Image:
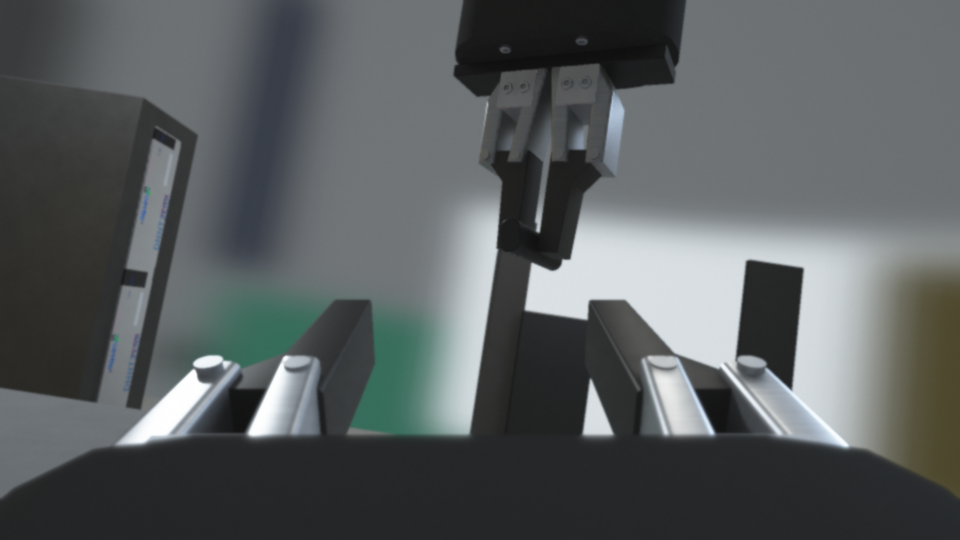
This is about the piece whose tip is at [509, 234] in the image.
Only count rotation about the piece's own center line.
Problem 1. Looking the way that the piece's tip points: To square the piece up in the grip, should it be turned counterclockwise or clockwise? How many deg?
counterclockwise, 9°
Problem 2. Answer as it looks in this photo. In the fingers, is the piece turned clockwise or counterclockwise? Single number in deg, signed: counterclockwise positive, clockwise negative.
9
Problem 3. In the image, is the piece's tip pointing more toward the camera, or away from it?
toward
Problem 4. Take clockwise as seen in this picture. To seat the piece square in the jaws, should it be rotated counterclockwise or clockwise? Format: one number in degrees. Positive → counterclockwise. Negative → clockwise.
-9
